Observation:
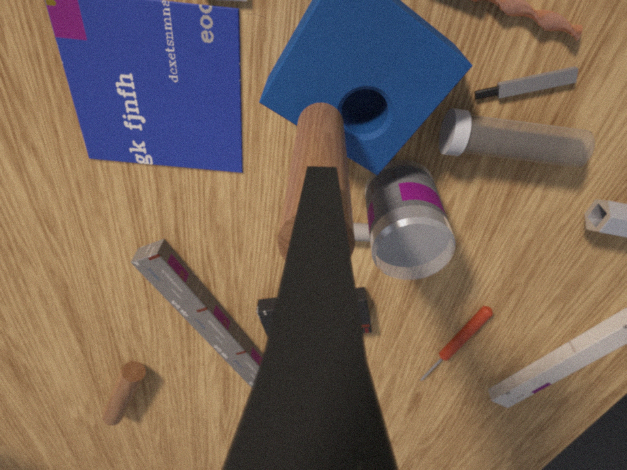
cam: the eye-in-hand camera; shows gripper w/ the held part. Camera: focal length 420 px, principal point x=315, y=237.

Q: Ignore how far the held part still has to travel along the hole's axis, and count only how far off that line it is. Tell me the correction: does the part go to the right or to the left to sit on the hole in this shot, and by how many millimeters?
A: To the right, 18.0 millimeters

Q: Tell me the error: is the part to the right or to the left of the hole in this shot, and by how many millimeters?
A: To the left, 18.0 millimeters

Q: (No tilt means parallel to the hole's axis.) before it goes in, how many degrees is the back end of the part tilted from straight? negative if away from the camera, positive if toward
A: +5°

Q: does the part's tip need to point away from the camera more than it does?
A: no

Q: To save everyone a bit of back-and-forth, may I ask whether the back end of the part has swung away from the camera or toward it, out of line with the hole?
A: Toward
